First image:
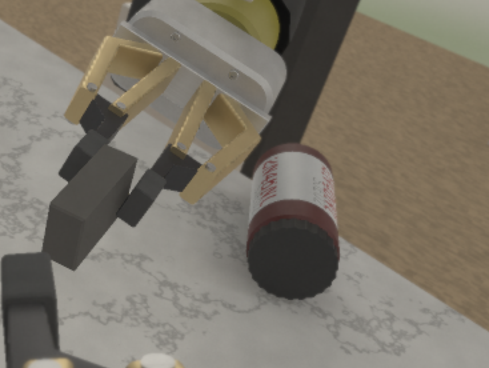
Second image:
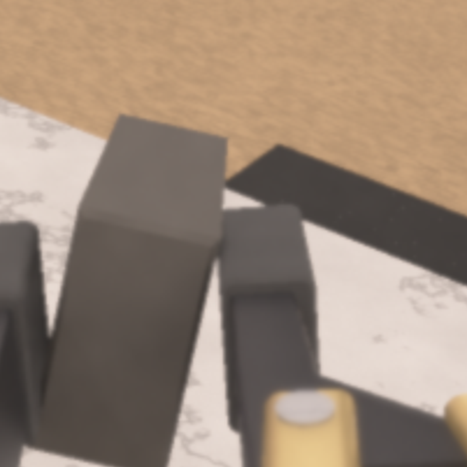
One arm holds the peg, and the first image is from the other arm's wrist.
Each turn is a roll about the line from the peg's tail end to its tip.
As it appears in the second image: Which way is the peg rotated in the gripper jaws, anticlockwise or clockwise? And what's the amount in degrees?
clockwise, 16°
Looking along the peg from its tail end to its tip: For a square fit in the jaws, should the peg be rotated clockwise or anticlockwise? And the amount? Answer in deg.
anticlockwise, 16°
